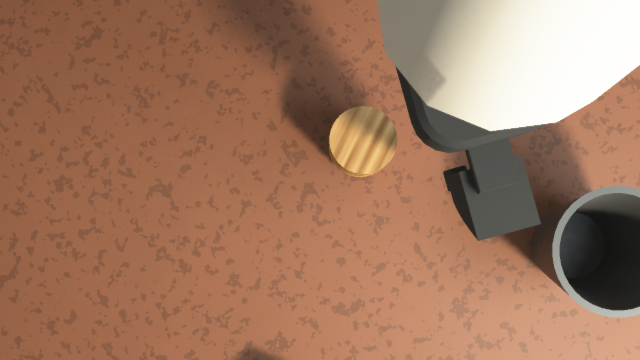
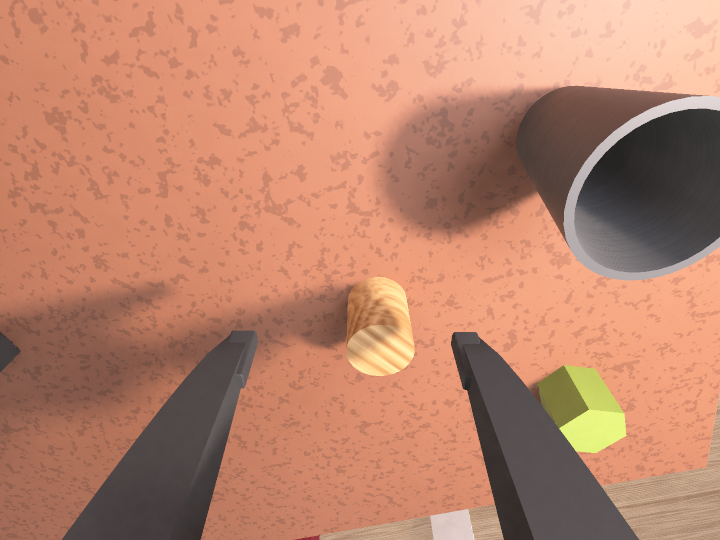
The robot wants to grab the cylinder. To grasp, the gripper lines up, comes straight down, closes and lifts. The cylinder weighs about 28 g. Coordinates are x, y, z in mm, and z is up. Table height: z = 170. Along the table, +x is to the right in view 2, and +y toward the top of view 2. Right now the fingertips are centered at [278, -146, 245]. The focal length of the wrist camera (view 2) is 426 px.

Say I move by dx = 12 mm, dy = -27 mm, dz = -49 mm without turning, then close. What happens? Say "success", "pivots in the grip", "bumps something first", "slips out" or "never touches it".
success
